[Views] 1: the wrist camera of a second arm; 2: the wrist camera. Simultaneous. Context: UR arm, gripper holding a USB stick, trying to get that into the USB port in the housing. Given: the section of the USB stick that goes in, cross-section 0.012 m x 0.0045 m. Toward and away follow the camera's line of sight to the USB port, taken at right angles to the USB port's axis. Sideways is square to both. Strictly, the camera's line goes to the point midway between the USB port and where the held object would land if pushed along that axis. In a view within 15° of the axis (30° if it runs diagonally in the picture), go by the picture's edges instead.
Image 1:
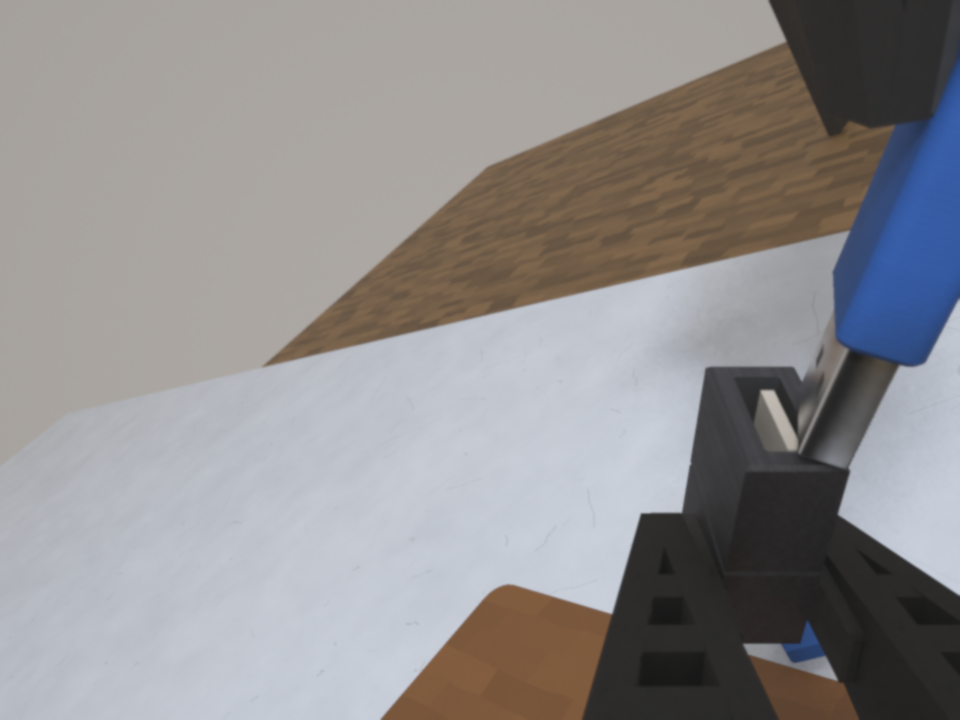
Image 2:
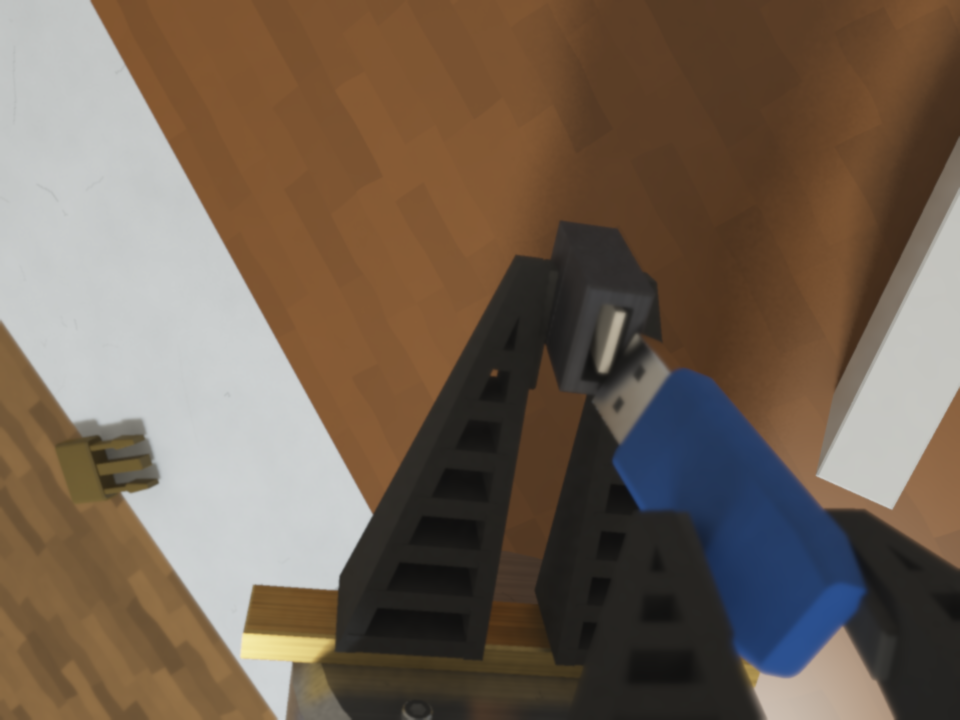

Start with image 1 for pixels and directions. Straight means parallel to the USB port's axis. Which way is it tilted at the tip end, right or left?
left
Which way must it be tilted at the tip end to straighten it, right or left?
right
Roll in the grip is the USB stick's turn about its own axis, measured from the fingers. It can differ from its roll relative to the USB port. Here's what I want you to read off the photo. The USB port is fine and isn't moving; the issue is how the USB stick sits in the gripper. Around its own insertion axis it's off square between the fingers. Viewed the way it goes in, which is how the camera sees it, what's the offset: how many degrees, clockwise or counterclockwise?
29.8 degrees clockwise
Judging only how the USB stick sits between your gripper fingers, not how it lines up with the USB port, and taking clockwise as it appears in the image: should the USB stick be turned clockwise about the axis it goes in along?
No
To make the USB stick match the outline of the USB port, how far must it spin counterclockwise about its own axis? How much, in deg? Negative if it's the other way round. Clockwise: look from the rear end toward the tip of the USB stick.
18.4
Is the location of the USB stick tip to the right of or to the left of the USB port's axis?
right
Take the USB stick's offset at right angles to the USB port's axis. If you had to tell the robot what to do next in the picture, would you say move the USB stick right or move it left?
I'd say move it left.
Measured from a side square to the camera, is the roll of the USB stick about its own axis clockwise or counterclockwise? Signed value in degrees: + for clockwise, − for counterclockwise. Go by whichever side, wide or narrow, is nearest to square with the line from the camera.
-12.6
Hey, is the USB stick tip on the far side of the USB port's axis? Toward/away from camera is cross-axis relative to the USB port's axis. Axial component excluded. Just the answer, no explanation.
no
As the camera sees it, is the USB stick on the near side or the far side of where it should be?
the near side
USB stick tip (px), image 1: [821, 427]
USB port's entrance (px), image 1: [772, 412]
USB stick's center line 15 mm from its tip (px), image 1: [887, 287]
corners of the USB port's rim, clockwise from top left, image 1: [733, 377], [779, 377], [816, 451], [765, 451]
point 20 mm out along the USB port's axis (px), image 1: [814, 221]
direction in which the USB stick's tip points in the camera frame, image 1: [-0.17, 0.83, 0.54]
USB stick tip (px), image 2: [625, 371]
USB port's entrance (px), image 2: [606, 345]
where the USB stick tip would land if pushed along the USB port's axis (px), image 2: [624, 368]
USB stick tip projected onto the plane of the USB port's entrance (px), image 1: [820, 433]
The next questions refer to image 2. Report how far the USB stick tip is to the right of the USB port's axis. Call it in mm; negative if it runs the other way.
1.0
